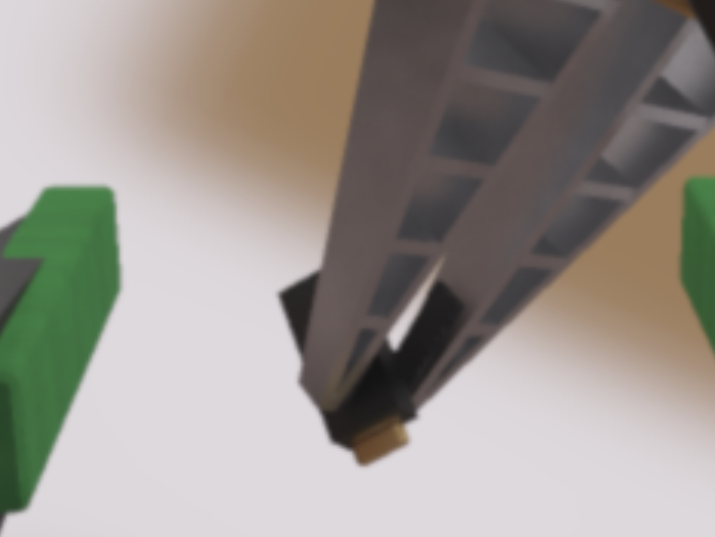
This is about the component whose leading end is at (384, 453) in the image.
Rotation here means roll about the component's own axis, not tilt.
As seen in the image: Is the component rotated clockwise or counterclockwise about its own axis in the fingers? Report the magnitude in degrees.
Clockwise, 24°
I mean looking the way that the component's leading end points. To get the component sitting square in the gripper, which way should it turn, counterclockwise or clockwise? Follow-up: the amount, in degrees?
Clockwise, 24°
